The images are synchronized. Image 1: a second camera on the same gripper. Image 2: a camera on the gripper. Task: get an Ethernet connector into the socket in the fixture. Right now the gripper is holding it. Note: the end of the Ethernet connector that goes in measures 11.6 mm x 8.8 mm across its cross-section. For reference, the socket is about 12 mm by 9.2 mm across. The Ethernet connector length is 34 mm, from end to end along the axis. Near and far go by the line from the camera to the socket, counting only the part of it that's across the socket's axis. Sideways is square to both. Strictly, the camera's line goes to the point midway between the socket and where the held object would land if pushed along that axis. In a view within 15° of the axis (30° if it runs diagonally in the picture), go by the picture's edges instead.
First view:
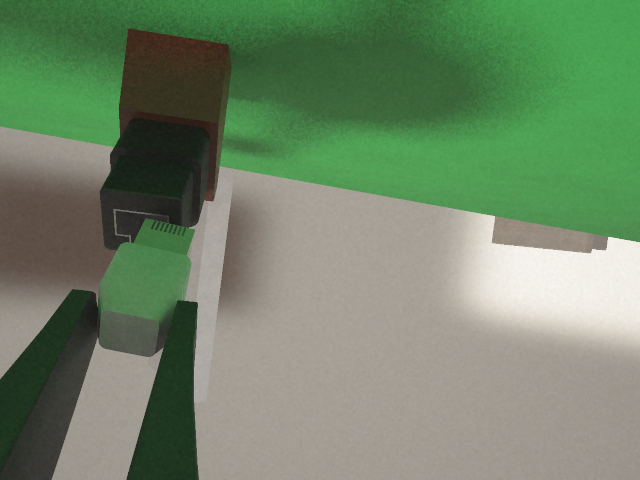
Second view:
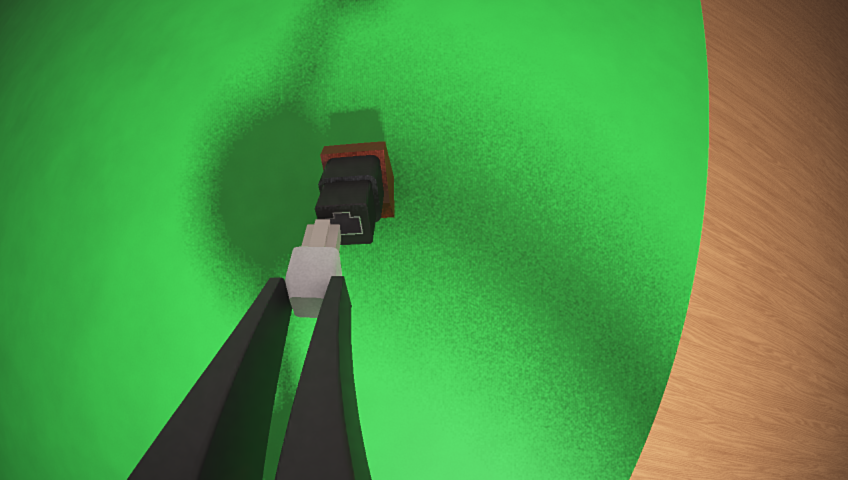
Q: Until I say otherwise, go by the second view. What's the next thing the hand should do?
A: Tilt the Ethernet connector's back end 3 degrees left and 3 degrees closer to the camera, pivoting on its leading end. Roll it 6 degrees counterclockwise, as seen from its back end. Move the Ethernet connector 6.3 mm right and 2.7 mm closer to the camera. Then slide it straight in.
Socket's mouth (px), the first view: (141, 225)
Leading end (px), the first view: (169, 234)
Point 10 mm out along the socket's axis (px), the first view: (131, 251)
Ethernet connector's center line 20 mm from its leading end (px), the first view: (147, 287)
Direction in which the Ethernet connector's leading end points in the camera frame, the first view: [0.01, -0.56, 0.83]
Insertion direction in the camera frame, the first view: [-0.01, -0.61, 0.79]
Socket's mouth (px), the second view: (344, 226)
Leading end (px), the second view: (324, 231)
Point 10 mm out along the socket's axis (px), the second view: (339, 244)
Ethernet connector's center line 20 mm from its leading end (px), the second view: (315, 272)
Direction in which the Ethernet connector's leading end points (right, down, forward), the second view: [-0.05, -0.69, 0.73]
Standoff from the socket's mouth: 2.2 mm
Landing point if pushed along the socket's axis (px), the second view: (325, 227)
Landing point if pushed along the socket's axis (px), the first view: (170, 229)
